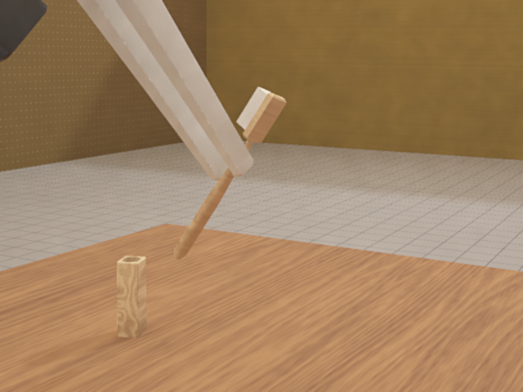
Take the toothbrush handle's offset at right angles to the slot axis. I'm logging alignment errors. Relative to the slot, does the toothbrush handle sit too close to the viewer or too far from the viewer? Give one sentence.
It sits too close to the viewer.
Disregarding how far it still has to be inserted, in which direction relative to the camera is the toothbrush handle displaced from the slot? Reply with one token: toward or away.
toward
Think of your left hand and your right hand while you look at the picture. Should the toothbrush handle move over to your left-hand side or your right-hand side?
It should move over to the left-hand side.
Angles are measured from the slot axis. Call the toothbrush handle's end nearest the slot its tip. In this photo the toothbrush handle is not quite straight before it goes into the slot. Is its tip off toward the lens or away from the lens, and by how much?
Away from the lens, 11.9°
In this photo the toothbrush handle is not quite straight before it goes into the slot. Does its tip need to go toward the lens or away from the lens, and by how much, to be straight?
Toward the lens, 11.9°
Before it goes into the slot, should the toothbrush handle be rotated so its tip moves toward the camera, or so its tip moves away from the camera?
It should be rotated so its tip moves toward the camera.
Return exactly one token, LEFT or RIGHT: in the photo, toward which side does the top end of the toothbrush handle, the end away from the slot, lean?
RIGHT
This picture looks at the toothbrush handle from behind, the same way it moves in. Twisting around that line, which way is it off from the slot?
Clockwise.
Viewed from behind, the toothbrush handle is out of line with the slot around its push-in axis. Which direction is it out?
Clockwise
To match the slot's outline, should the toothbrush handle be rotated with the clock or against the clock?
against
